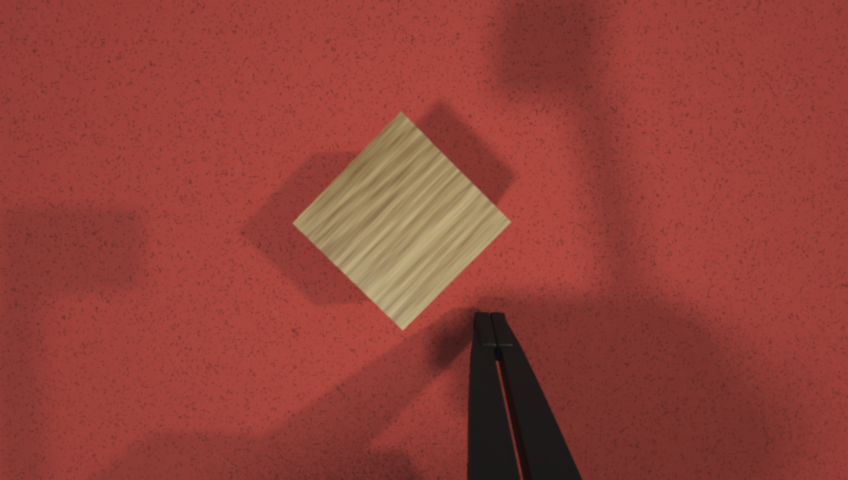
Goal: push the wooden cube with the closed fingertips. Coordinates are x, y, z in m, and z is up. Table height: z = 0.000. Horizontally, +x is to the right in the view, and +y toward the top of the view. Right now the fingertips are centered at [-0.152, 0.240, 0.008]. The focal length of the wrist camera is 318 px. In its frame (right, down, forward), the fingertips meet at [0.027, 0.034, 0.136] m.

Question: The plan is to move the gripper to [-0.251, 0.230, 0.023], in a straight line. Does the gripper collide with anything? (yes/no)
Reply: no

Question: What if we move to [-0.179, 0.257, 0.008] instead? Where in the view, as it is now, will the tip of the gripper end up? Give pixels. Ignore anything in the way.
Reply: [425, 280]

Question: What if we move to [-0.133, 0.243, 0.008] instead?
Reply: [532, 312]

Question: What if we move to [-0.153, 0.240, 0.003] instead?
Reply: [483, 316]
